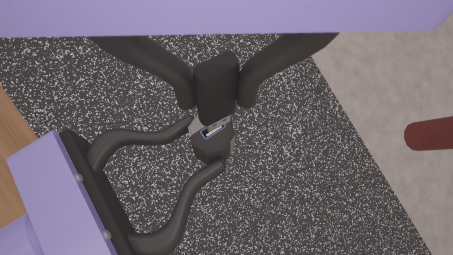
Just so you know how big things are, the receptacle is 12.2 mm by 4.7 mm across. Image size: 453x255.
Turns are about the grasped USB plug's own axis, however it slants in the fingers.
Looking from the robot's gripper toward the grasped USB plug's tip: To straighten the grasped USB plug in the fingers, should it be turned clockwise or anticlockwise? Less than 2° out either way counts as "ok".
Clockwise

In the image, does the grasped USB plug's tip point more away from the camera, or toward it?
Away

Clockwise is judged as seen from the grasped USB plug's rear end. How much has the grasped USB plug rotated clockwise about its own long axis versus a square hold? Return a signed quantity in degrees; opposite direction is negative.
-28

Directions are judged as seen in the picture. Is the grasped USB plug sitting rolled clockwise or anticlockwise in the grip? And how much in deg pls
Anticlockwise, 28°
